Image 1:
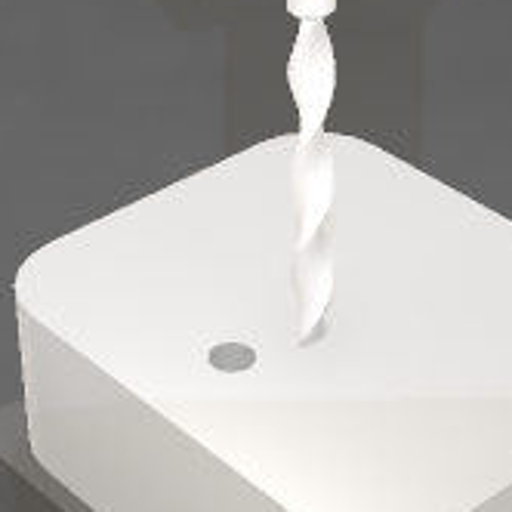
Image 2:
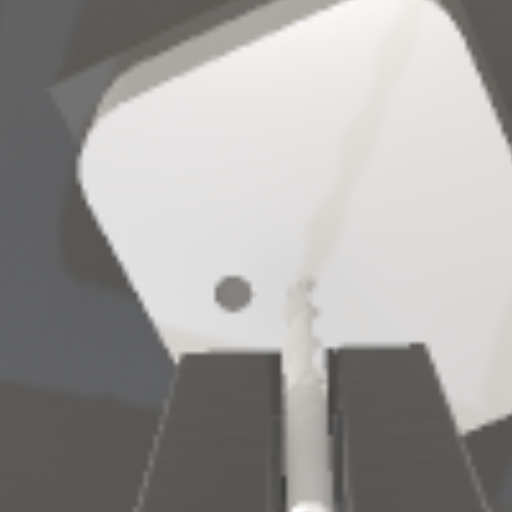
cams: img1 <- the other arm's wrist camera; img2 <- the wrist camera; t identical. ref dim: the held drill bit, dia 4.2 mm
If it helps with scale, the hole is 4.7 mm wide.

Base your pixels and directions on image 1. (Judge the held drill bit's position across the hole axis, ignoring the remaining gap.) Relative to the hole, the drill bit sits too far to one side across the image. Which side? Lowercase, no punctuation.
right
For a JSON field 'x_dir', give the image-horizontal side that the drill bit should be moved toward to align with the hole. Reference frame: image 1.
left
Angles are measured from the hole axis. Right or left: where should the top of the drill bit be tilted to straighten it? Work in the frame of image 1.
right
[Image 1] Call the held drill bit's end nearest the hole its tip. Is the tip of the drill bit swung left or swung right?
It's swung right.
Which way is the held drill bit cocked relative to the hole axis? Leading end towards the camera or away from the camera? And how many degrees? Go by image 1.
2 degrees towards
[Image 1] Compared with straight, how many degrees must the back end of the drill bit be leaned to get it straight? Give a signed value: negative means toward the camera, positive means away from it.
-2°
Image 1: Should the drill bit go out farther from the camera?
No
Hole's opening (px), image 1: (231, 357)
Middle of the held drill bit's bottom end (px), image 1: (311, 336)
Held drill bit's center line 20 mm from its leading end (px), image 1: (311, 156)
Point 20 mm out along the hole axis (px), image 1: (231, 180)
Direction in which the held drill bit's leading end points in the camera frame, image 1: [0.04, 0.80, 0.60]
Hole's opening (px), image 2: (233, 294)
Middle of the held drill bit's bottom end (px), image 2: (301, 289)
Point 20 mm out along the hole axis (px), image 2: (230, 359)
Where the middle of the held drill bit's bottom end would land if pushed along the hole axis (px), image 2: (301, 288)
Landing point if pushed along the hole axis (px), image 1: (311, 338)
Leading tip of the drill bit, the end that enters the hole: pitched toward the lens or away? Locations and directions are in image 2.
Away
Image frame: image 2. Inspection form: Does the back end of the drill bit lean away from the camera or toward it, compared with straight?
The back end leans 2° toward the camera.
